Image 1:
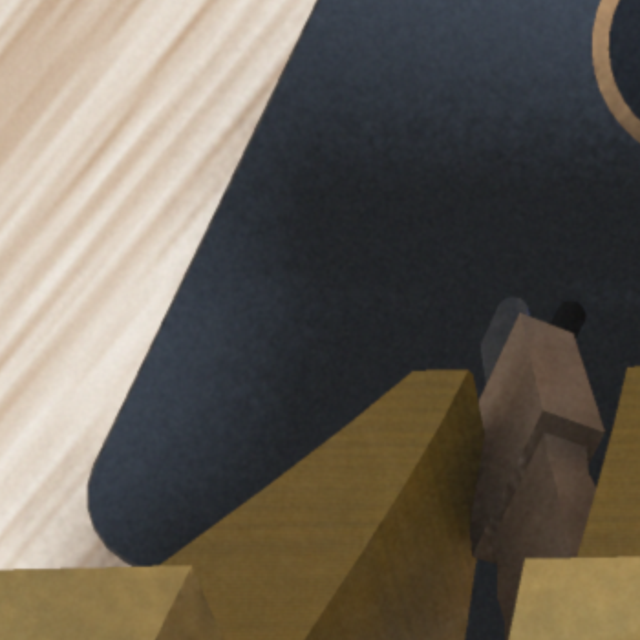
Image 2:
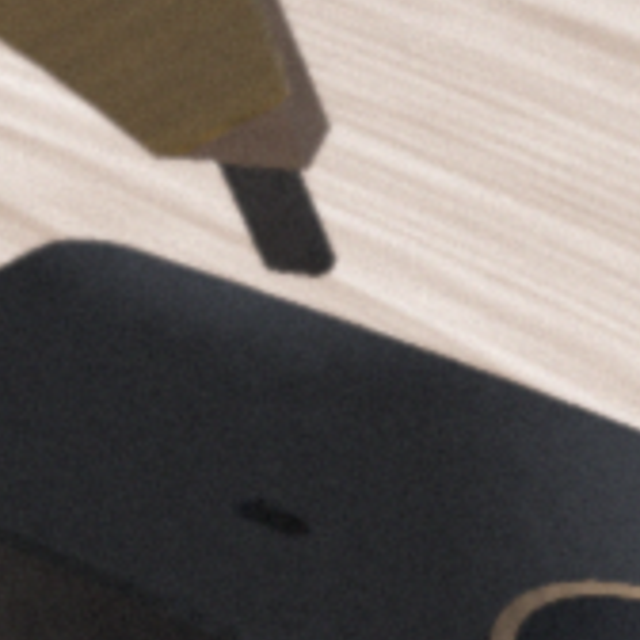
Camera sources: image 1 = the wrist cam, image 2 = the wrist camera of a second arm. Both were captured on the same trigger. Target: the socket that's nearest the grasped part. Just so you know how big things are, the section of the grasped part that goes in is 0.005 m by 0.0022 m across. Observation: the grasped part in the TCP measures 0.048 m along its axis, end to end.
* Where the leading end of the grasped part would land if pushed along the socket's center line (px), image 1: (573, 339)

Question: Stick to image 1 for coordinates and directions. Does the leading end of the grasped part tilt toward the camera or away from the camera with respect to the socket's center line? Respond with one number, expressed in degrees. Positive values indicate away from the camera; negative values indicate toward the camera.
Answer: 25.7

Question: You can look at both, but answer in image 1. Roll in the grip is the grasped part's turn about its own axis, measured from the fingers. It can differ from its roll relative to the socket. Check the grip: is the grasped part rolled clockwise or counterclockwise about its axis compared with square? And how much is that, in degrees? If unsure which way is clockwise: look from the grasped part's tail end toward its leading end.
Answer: Clockwise, 29.5°

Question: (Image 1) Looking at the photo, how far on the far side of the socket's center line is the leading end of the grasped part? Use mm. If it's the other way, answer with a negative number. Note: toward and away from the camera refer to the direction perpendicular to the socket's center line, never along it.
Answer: -1.1
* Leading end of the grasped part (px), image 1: (504, 328)
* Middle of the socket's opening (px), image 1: (562, 330)
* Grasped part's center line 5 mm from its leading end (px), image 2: (275, 205)
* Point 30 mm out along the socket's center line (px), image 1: (430, 306)

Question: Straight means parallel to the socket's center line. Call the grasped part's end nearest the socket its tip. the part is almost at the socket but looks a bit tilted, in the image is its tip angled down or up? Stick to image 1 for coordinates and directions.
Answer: its tip is angled up.

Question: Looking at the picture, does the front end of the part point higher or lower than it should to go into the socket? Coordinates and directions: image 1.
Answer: higher
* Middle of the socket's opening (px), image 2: (272, 515)
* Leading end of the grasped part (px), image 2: (300, 263)
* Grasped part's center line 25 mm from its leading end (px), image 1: (539, 502)
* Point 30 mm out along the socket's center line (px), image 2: (335, 84)

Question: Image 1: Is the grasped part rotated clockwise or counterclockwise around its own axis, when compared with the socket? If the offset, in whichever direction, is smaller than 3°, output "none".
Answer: none
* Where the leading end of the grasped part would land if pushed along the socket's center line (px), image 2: (261, 521)
